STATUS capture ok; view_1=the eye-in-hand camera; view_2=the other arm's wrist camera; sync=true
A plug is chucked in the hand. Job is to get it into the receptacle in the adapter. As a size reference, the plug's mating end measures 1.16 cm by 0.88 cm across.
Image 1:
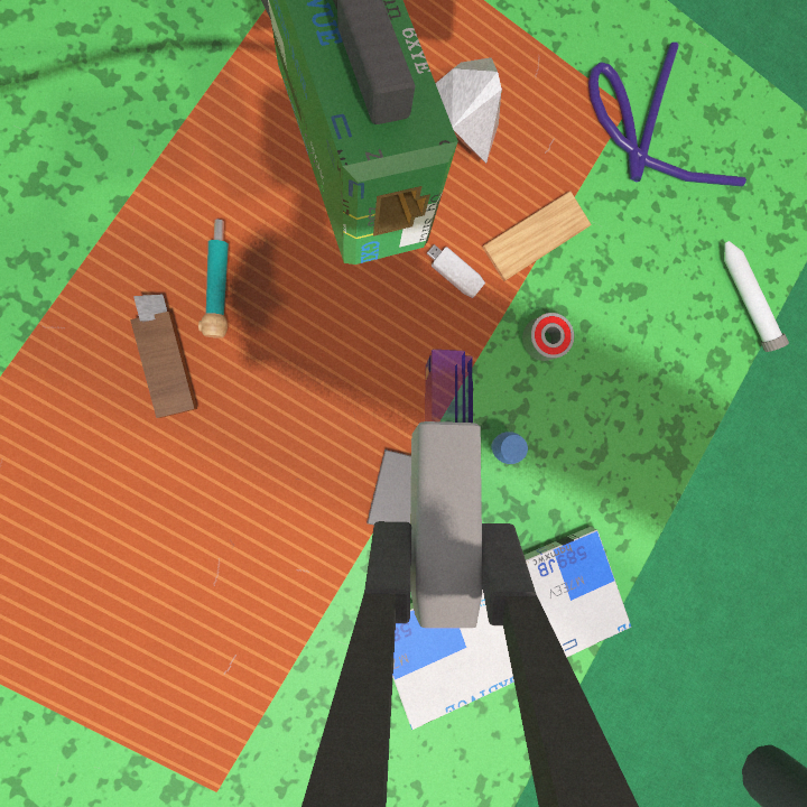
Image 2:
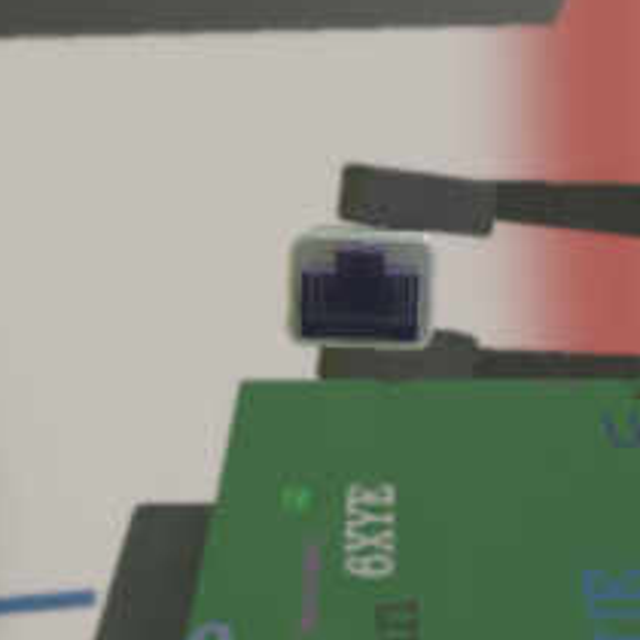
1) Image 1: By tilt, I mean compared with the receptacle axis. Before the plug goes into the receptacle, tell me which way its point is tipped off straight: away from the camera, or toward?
Away
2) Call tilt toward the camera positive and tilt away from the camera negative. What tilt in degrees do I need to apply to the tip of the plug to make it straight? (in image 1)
+5.4°
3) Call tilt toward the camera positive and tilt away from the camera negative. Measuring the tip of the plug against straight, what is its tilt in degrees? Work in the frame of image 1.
-5.4°
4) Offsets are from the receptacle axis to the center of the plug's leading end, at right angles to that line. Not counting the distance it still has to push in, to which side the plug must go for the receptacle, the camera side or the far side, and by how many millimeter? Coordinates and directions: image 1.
To the camera side, 11.5 mm.
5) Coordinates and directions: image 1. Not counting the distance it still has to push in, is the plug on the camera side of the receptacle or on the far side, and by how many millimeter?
On the far side, 11.5 mm.
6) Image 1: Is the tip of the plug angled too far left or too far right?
Too far right
